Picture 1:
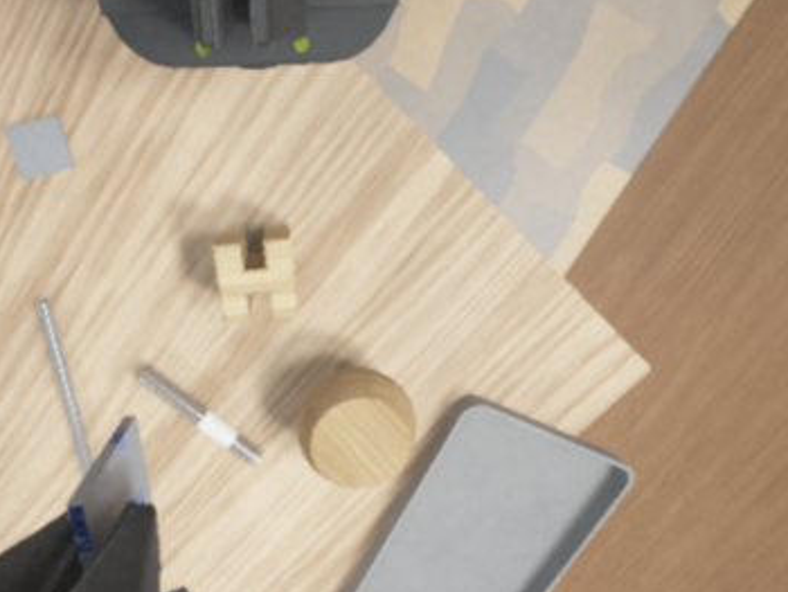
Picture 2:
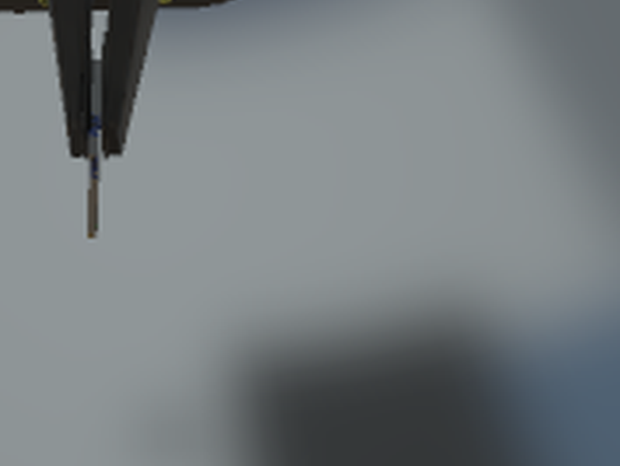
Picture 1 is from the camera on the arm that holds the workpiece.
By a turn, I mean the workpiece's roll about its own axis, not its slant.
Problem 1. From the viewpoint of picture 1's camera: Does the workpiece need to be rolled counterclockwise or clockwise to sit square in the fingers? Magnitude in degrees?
clockwise, 5°
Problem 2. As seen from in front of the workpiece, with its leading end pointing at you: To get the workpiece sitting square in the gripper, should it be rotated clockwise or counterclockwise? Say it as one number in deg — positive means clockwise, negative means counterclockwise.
-5
